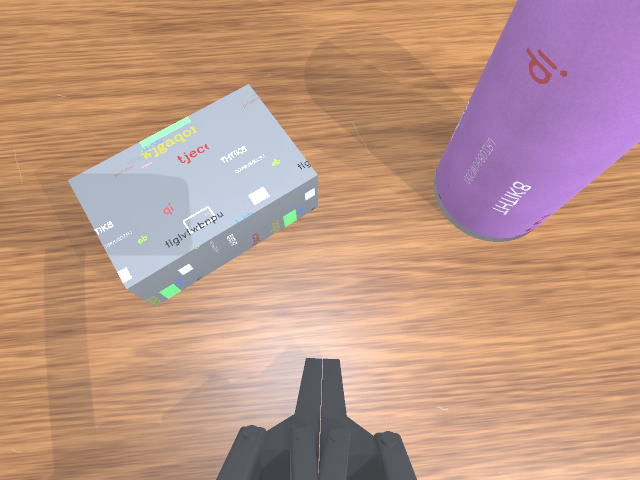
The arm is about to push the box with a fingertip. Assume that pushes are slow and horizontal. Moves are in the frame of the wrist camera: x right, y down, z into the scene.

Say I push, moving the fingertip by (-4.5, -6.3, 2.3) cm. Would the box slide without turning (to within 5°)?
Yes.

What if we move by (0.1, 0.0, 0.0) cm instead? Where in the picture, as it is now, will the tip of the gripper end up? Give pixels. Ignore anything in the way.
(323, 379)
